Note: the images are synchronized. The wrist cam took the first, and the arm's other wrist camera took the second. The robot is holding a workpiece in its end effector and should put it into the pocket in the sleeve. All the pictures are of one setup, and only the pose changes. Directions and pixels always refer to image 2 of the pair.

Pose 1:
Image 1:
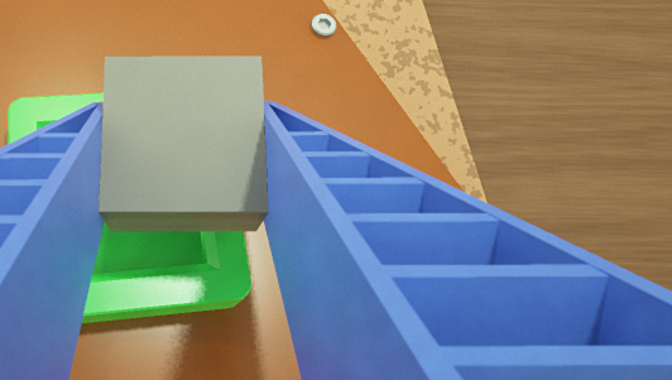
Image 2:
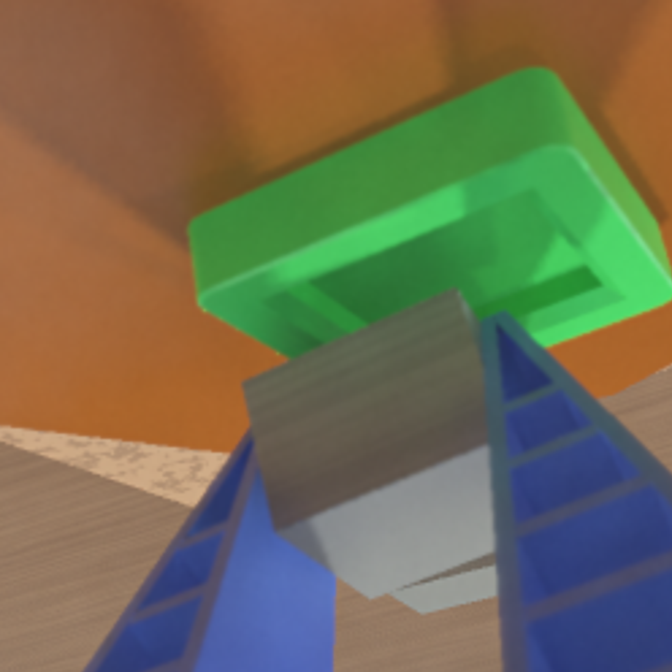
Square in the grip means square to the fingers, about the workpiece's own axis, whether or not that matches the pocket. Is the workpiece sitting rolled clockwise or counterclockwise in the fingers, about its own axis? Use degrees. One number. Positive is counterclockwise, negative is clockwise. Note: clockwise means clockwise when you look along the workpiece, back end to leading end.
0
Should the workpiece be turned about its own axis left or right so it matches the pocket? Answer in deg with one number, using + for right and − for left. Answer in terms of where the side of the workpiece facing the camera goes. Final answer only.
-6
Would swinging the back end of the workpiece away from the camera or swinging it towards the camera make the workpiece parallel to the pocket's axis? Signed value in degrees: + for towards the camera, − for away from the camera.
-7
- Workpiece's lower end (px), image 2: (390, 383)
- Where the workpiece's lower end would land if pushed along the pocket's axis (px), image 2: (382, 342)
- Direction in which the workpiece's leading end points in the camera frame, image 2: [-0.23, -0.82, 0.52]

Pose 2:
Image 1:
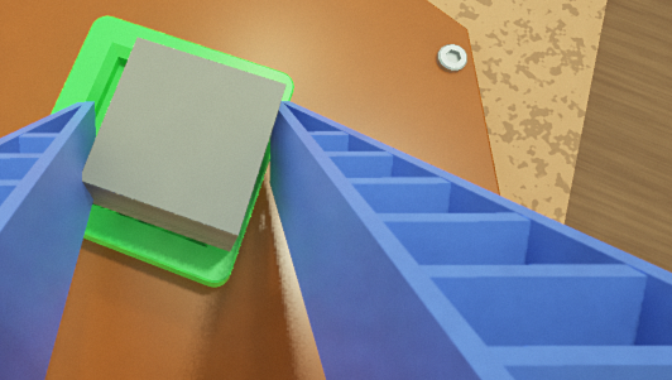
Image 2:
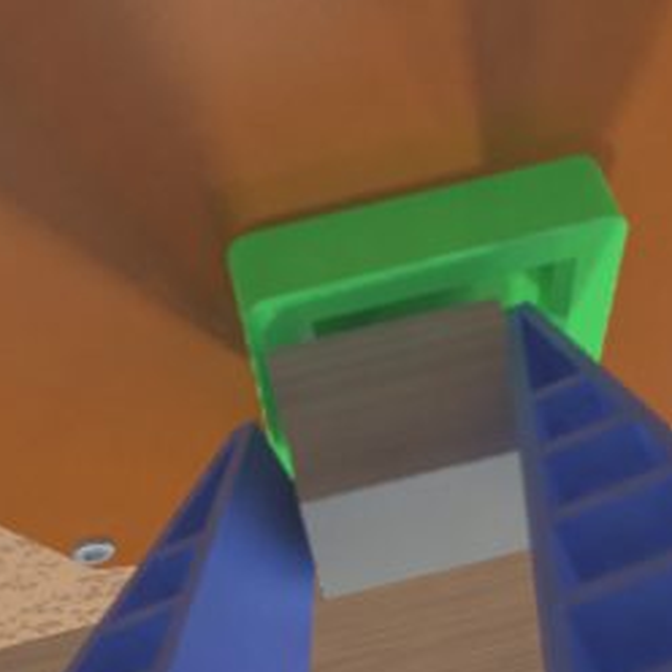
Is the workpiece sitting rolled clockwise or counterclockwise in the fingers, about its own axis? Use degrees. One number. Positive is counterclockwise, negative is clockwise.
-20
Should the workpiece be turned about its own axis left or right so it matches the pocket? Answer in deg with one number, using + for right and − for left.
+1
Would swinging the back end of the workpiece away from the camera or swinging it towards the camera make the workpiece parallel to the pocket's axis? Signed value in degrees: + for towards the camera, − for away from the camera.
0
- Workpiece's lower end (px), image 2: (387, 384)
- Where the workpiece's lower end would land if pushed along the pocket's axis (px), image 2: (383, 369)
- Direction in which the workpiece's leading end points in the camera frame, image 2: [-0.23, -0.82, 0.52]

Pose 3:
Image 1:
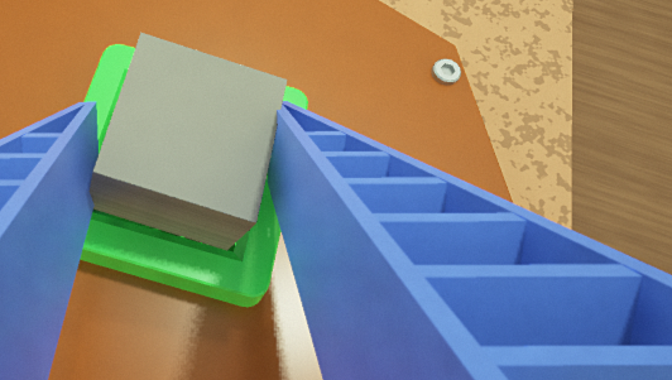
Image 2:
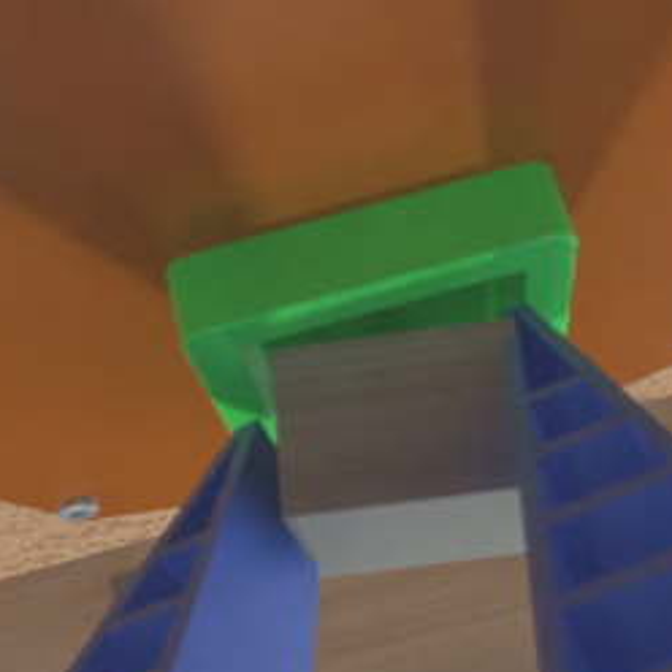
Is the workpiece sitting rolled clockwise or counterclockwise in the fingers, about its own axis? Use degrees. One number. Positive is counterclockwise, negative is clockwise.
-15
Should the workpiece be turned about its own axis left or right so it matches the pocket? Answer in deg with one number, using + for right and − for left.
+1
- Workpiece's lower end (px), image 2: (400, 380)
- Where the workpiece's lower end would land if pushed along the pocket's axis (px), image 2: (394, 359)
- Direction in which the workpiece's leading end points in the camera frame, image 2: [-0.10, -0.92, 0.39]
